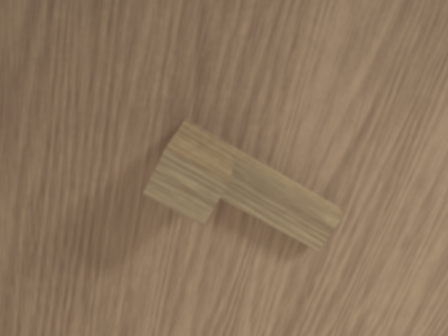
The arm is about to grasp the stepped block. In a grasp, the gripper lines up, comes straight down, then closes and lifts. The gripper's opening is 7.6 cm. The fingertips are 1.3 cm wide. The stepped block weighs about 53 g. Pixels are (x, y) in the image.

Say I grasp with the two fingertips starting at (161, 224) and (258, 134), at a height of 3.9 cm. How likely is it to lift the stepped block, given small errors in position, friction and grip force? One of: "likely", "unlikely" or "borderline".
likely
